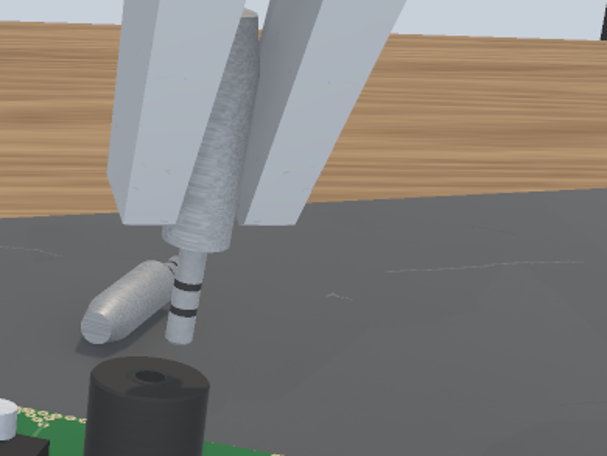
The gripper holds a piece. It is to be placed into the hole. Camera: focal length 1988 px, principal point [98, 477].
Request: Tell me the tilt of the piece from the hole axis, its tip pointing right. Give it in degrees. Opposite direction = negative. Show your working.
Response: Tip at [177, 342]
30 mm back along its center line: [216, 117]
If it were straight, that would be at [202, 113]
The difference has a component of 14.5 px right
At about 8.13 px/mm, that's 14.5 / 8.13 = 1.8 mm
Its top leans asin(1.8 / 30) = 3° that way, so its tip points left
=> -3
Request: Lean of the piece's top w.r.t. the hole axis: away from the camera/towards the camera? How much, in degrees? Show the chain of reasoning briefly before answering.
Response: Tip at [177, 342]
30 mm back along its center line: [216, 117]
If it were straight, that would be at [202, 113]
The difference has a component of 1.9 px towards the camera
At about 1.88 px/mm, that's 1.9 / 1.88 = 1.0 mm
Its top leans asin(1.0 / 30) = 2° that way, so its tip points away from the camera
=> towards, 2°
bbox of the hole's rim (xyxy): [135, 371, 165, 382]
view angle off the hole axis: 69°
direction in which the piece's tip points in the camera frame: [-0.14, 0.89, 0.43]
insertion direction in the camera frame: [-0.08, 0.91, 0.40]
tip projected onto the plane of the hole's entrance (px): [174, 375]
